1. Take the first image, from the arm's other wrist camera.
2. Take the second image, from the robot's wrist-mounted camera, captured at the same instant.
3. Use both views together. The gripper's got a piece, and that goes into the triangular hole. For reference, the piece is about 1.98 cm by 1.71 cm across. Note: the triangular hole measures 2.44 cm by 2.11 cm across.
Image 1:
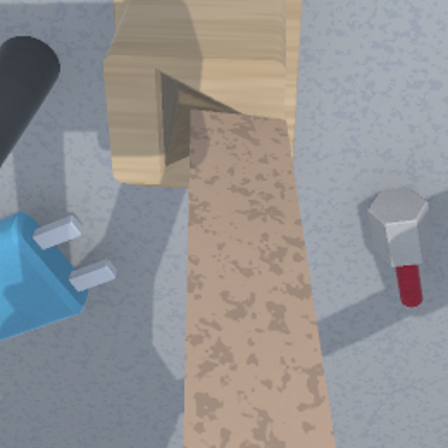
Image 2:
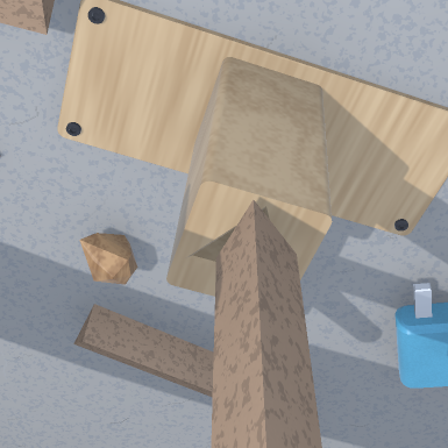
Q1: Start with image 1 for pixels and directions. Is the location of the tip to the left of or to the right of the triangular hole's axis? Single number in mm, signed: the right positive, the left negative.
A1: 8
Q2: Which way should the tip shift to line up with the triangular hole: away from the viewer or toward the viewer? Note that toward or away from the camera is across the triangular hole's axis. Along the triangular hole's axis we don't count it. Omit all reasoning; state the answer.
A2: away
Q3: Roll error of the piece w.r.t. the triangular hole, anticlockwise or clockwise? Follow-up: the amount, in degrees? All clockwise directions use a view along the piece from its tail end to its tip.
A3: anticlockwise, 21 degrees
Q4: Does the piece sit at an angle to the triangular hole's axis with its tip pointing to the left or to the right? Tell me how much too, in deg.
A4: left, 6 degrees
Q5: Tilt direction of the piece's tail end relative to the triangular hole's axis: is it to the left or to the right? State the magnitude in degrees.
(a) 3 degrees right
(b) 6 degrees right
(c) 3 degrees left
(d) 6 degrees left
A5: b
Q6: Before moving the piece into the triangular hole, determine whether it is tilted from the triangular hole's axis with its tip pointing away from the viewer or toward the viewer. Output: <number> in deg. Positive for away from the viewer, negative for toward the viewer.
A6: -2
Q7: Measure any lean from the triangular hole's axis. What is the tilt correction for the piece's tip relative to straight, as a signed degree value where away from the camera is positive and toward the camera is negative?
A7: +2°
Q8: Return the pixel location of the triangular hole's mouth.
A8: (195, 125)
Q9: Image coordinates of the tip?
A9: (234, 136)
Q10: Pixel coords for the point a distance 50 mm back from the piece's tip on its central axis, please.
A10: (245, 341)
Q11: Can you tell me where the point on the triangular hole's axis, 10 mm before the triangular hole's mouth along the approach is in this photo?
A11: (190, 153)
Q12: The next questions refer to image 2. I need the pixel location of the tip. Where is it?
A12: (255, 237)
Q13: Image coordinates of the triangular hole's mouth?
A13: (245, 251)
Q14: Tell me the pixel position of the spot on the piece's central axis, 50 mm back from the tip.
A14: (264, 415)
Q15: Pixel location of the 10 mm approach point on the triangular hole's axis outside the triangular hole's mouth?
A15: (243, 280)
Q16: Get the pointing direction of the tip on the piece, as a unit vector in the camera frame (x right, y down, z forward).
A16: [-0.03, -0.54, 0.84]
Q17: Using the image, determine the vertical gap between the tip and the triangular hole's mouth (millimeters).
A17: 3 mm
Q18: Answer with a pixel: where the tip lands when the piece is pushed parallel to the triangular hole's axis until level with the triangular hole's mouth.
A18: (256, 228)
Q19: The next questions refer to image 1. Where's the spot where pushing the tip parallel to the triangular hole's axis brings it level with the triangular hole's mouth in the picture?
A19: (235, 126)
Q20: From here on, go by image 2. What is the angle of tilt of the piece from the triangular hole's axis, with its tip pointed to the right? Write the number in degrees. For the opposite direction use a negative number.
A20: -4
